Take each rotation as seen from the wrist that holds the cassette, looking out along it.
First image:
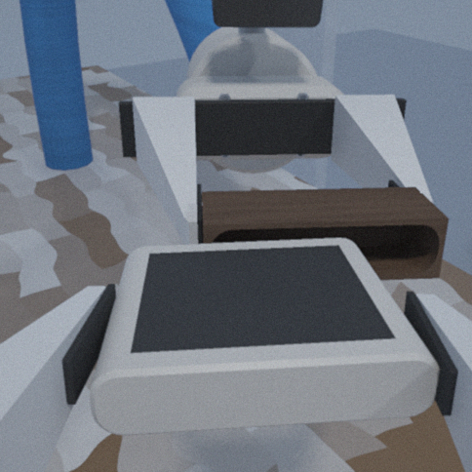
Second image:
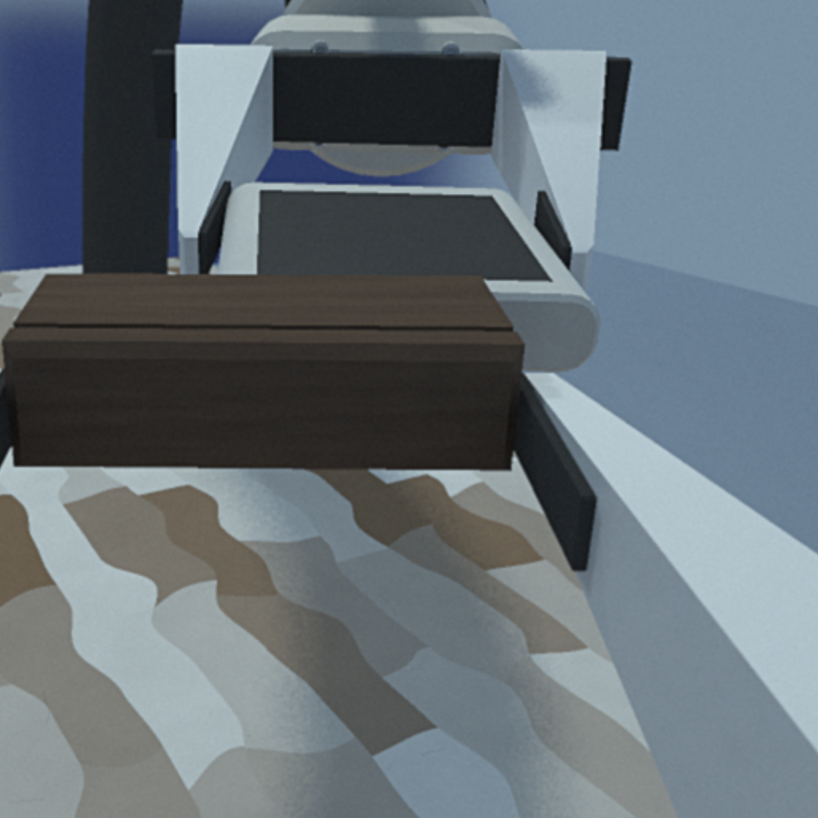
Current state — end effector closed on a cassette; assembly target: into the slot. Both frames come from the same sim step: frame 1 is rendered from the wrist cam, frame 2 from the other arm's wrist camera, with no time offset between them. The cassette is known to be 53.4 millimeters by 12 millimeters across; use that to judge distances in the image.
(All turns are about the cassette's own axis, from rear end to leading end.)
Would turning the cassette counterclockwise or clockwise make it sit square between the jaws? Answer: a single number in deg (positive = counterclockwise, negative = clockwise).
-2
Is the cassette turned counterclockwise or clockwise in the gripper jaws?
counterclockwise
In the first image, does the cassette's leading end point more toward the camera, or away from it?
away
